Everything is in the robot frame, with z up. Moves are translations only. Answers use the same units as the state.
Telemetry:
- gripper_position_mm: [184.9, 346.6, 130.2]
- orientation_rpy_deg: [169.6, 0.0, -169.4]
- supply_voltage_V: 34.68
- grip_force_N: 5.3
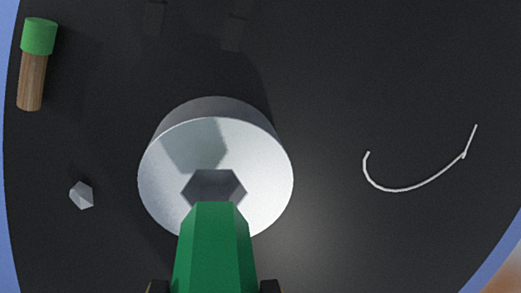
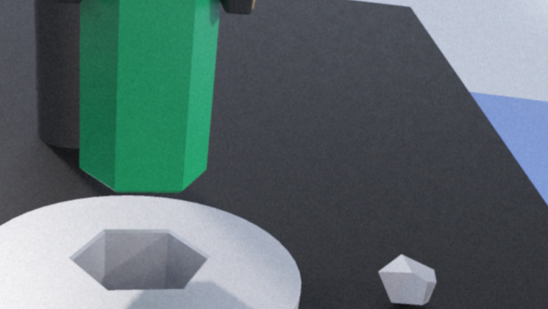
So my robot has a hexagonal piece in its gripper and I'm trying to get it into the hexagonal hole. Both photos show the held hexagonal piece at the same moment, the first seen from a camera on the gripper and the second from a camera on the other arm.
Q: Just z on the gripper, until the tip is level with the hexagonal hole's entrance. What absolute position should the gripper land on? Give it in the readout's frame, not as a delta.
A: [184.9, 346.6, 99.2]
